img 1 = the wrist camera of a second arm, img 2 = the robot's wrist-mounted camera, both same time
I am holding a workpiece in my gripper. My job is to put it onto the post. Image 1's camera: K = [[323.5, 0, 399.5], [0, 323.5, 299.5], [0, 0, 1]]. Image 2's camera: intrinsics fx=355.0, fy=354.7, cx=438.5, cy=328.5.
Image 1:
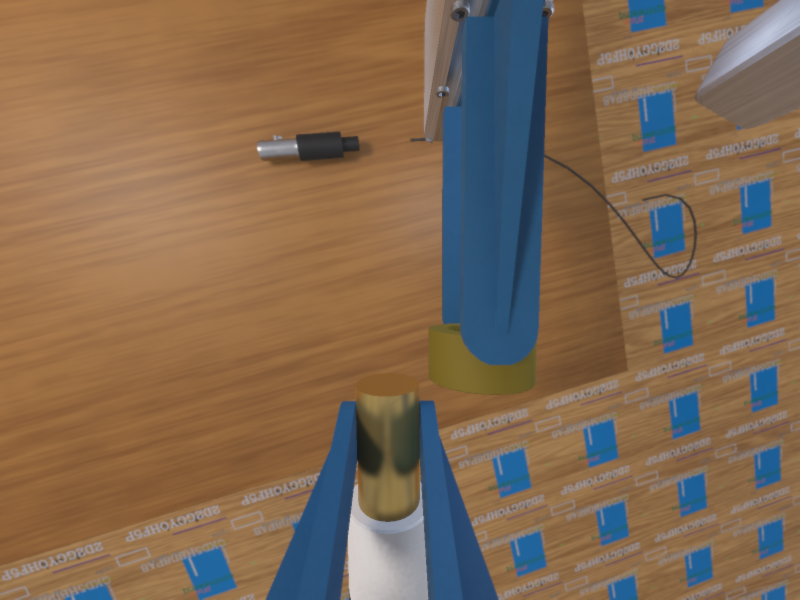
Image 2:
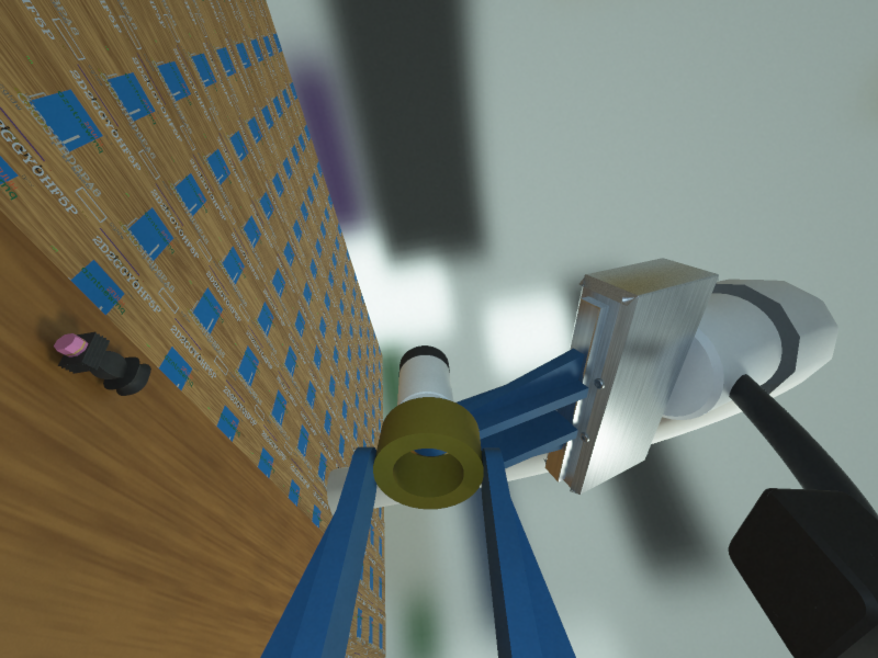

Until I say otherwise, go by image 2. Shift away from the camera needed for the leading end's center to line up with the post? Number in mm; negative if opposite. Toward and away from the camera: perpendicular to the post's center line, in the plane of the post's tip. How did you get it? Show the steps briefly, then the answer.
Image 2: leading end at (430, 434), post at (428, 487)
Image 1: leading end at (479, 378), post at (387, 383)
Let g be the gap along the axis, d the offset away from image 2's camera, and s the offset to the right in image 2
s ≈ 1.3 mm
In image 2 it looks -16.2 mm out along the axis: 0.8 g + 0.6 d = -16.2
In image 1 it looks 29.4 mm across the axis (right is positive): -1.0 d - 0.03 s = 29.4
Solving: g = 1.8 mm, d = -29.4 mm
Answer: +29.4
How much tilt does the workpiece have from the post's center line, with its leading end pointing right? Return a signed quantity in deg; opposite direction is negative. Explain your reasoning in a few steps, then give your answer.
Leading end at (430, 434)
10 mm back along its center line: (429, 458)
If it were straight, that would be at (431, 458)
The difference has a component of 2.3 px left
At about 3.21 px/mm, that's 2.3 / 3.21 = 0.7 mm
Its tail end leans asin(0.7 / 10) = 4° that way, so its leading end points right
Answer: +4
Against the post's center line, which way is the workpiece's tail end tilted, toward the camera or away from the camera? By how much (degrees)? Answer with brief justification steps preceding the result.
Leading end at (430, 434)
10 mm back along its center line: (429, 458)
If it were straight, that would be at (431, 458)
The difference has a component of 0.3 px toward the camera
At about 2.24 px/mm, that's 0.3 / 2.24 = 0.1 mm
Its tail end leans asin(0.1 / 10) = 1° that way, so its leading end points away from the camera
Answer: toward, 1°
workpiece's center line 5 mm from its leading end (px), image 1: (480, 362)
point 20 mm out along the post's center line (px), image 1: (386, 322)
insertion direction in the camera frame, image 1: [0.01, 0.99, 0.11]
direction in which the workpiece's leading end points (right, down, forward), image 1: [-0.01, 1.00, 0.04]
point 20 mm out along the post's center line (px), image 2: (430, 540)
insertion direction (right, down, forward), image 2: [-0.06, -0.48, 0.87]
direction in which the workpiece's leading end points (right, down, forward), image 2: [0.01, -0.47, 0.88]
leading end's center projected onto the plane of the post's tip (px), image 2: (430, 430)
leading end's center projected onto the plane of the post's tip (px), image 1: (479, 383)
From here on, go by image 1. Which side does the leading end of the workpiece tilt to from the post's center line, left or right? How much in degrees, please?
0°
